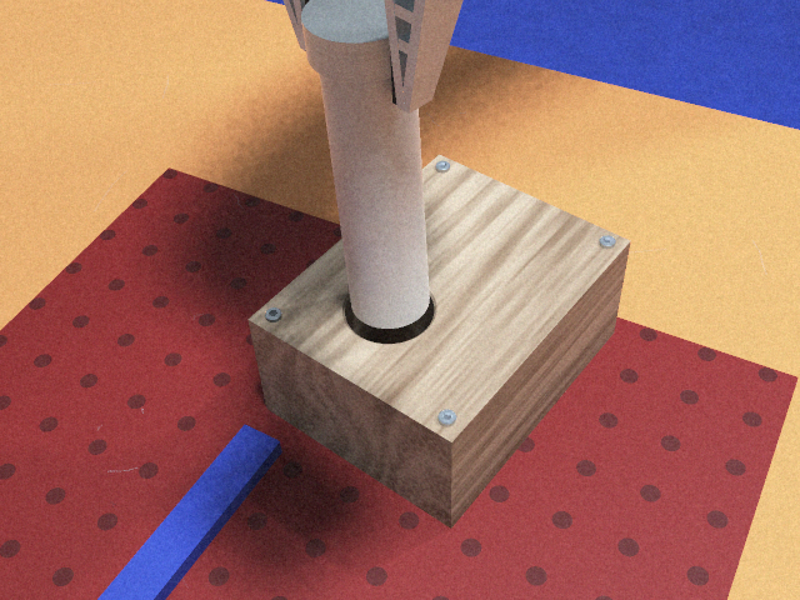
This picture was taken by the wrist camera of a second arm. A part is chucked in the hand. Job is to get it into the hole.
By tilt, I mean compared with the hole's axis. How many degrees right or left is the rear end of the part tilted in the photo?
2° left.

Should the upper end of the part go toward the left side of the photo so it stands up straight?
No

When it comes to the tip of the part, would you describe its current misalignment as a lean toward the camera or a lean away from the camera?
Toward

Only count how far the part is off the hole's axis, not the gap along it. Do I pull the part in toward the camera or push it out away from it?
Push it out away from the camera, 0.9 mm.
